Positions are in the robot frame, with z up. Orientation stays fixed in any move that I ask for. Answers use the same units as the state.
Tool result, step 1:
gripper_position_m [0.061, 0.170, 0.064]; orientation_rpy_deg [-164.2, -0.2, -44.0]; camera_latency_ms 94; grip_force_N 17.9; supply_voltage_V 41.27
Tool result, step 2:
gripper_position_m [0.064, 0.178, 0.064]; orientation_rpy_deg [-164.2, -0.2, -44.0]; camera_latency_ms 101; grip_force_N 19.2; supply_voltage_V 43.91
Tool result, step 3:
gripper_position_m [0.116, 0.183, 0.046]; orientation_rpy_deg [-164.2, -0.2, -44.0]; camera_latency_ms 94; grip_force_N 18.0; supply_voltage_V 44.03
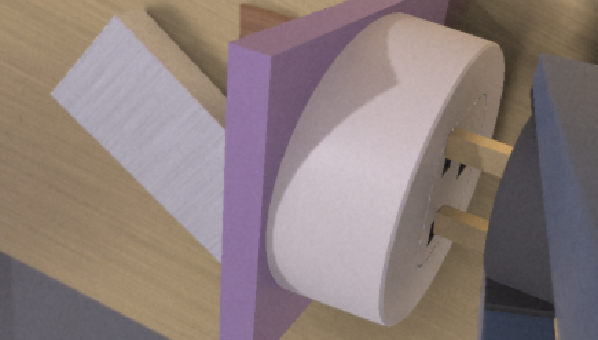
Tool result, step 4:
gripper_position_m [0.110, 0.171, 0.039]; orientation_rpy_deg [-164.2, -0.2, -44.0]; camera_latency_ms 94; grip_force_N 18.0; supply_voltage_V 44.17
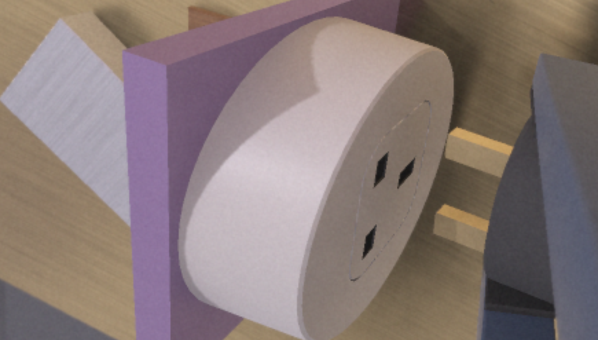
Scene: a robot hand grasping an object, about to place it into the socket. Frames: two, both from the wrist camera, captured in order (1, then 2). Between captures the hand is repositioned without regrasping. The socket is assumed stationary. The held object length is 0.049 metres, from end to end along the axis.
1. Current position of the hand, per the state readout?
[0.110, 0.171, 0.039]
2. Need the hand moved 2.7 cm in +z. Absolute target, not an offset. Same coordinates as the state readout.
[0.110, 0.171, 0.066]
